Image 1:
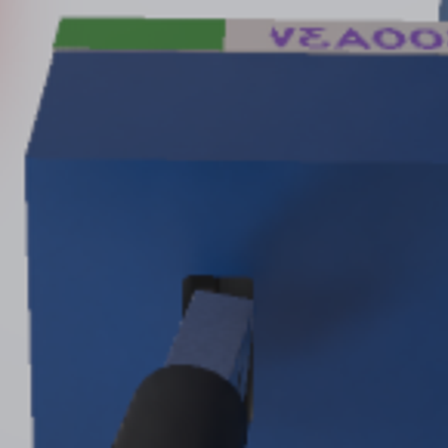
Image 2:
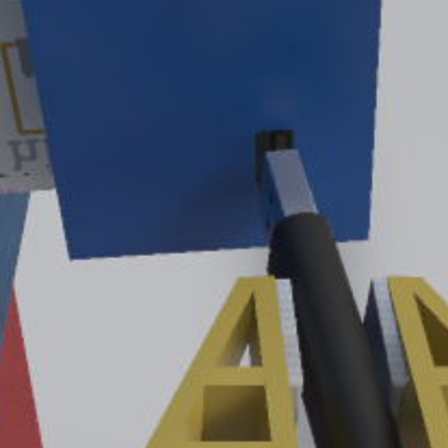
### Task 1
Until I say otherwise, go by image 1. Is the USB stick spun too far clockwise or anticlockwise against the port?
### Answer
clockwise
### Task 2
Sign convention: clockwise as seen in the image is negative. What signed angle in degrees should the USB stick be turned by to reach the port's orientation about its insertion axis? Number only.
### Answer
5.3
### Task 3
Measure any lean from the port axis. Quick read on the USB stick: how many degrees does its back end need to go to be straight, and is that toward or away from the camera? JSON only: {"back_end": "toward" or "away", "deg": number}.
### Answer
{"back_end": "away", "deg": 7.7}
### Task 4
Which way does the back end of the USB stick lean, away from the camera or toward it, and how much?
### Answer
Toward the camera, 7.7 degrees.
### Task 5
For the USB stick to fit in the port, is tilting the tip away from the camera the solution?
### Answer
No
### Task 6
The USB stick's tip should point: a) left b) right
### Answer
a
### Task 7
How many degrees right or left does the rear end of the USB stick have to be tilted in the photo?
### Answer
8.3° right.
